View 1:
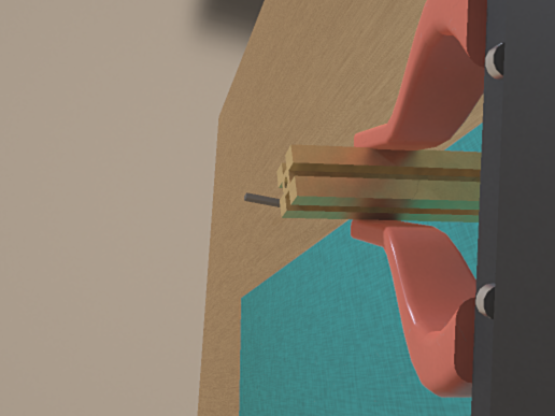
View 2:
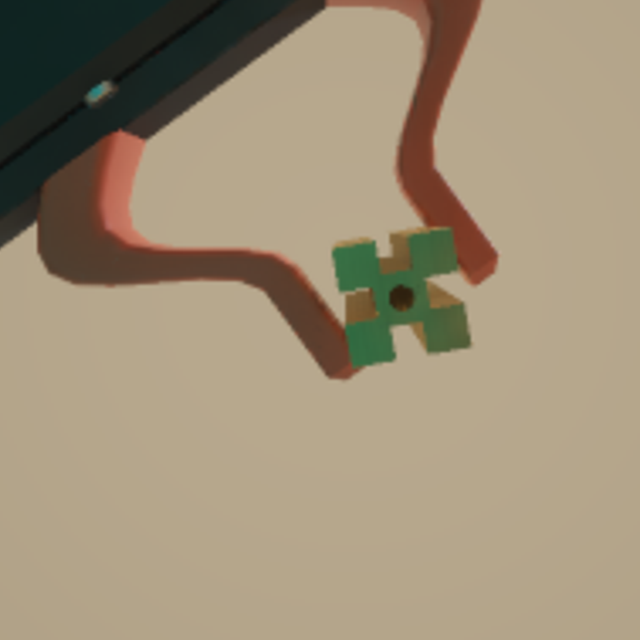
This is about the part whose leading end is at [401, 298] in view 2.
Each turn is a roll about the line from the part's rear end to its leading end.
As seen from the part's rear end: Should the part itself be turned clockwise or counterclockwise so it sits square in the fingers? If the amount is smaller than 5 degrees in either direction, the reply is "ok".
clockwise
